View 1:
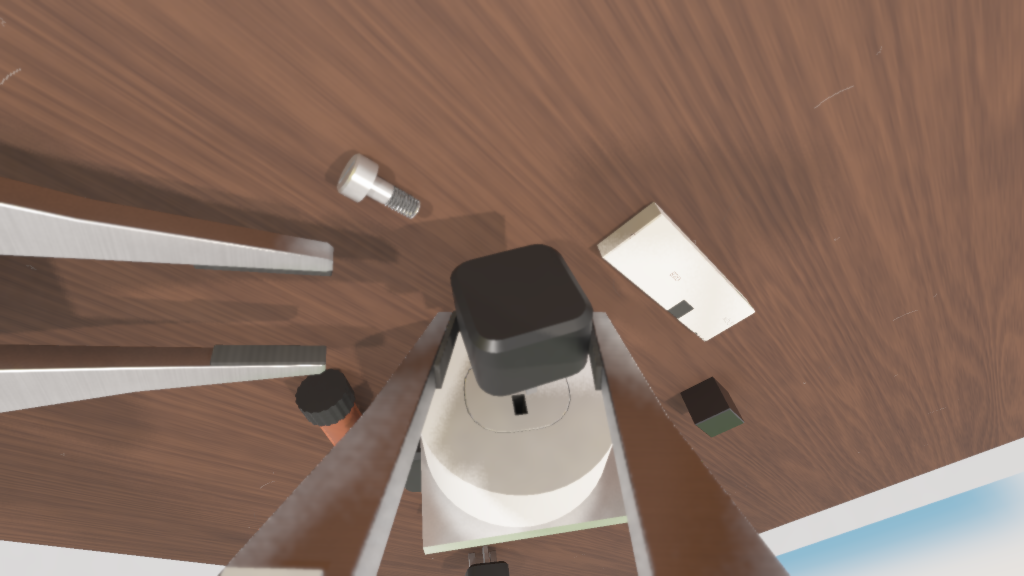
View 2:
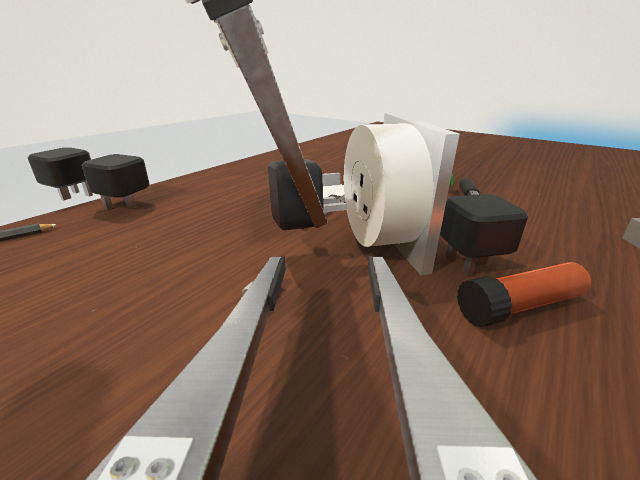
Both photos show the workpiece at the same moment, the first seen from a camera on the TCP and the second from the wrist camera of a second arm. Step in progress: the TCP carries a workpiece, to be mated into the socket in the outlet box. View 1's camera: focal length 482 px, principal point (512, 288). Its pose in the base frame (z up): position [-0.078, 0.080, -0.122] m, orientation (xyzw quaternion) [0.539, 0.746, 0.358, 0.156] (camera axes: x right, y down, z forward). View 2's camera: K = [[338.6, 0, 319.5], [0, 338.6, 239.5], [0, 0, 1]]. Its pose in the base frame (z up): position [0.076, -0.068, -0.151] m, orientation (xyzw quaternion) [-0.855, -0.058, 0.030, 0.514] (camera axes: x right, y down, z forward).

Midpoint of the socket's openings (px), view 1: (516, 388)
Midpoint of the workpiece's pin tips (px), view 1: (522, 370)
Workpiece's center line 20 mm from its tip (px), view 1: (520, 338)
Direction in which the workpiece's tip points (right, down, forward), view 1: [0.04, 0.70, 0.72]
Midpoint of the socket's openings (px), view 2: (360, 190)
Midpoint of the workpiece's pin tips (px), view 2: (339, 189)
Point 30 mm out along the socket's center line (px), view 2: (319, 193)
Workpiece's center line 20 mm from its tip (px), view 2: (312, 192)
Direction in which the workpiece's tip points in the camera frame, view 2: [0.96, -0.13, 0.26]
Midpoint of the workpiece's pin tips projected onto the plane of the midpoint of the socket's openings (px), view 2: (360, 188)
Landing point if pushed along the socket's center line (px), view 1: (520, 391)
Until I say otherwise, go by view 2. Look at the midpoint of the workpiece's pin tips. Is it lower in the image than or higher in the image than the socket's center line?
Higher
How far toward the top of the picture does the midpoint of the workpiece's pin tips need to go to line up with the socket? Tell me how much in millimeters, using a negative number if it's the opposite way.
-1.9
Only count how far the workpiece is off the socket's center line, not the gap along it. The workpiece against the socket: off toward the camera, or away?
away
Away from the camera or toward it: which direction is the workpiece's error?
Away from the camera.
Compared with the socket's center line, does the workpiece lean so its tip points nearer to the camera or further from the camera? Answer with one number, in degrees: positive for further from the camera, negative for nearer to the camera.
3.4
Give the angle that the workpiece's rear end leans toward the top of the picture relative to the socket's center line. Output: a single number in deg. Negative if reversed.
-1.1
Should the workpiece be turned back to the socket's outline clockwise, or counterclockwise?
clockwise
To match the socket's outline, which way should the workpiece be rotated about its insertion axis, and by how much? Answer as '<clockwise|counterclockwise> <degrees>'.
clockwise 9.5
